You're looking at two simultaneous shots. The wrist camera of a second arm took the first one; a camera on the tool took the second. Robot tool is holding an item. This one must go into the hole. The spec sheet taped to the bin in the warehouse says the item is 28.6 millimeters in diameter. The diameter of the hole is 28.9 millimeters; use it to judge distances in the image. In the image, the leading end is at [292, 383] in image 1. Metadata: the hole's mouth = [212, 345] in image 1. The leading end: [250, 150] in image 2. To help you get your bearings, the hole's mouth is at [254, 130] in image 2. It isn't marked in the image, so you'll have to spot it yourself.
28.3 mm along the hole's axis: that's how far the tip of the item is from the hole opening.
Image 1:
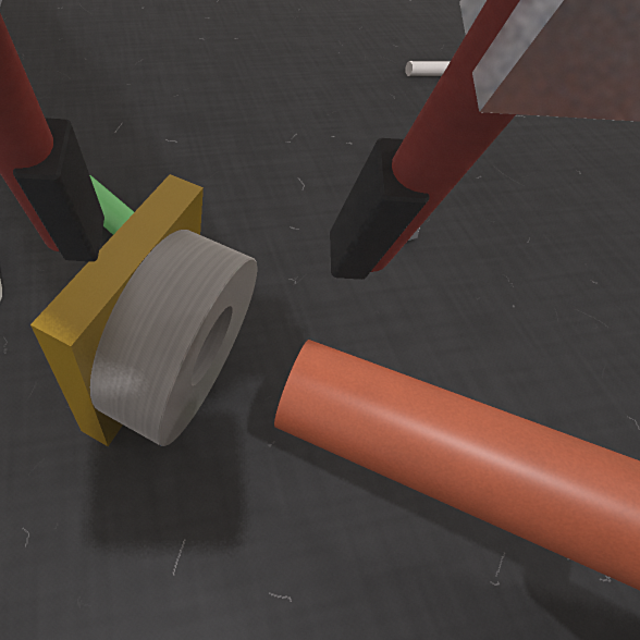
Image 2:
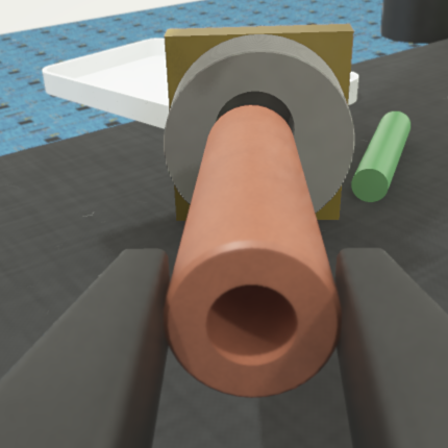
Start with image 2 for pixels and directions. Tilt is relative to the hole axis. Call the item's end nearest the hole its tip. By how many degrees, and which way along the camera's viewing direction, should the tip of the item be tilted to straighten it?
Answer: 8.0° toward the camera
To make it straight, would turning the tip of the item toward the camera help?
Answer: Yes
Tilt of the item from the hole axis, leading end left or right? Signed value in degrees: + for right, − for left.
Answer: -0.2
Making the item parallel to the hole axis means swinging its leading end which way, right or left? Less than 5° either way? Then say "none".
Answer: none
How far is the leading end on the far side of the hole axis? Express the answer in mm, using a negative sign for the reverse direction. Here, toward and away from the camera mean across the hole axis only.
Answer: -3.7
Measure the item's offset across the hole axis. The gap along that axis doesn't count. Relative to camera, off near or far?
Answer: Near
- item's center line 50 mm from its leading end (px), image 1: [469, 455]
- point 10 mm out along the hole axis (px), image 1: [239, 359]
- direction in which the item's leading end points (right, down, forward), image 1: [-0.88, -0.33, 0.35]
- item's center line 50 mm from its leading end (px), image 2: [250, 197]
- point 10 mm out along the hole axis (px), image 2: [254, 140]
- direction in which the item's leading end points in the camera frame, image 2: [0.07, -0.41, 0.91]
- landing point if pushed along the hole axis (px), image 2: [250, 121]
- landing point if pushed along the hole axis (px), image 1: [211, 343]
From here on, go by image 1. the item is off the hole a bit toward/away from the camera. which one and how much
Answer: toward, 3.9 mm
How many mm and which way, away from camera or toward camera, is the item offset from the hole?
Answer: 3.9 mm toward the camera.
